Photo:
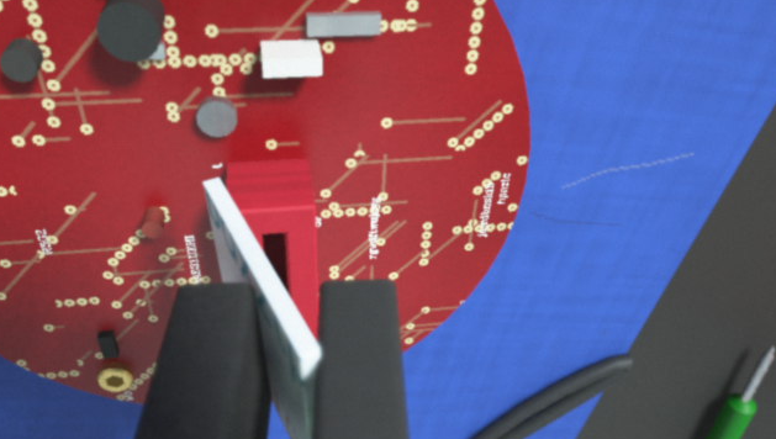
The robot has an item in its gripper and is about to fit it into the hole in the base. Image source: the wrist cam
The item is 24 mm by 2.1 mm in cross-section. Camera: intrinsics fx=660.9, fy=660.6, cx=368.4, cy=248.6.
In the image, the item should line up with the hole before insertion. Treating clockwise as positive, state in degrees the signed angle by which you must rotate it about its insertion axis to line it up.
+2°
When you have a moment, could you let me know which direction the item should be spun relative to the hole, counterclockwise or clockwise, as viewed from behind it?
Clockwise
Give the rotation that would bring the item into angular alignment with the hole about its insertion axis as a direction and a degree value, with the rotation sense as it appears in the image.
clockwise 2 deg
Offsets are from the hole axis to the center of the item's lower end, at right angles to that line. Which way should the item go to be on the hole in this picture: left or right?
right
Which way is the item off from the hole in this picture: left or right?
left
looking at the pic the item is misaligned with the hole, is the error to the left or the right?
to the left
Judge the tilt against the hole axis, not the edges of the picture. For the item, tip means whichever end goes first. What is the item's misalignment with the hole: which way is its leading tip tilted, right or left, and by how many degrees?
Left, 18 degrees
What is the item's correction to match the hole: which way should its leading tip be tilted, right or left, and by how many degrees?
Right, 18 degrees
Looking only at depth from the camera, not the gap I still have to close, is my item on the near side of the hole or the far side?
It's on the near side.
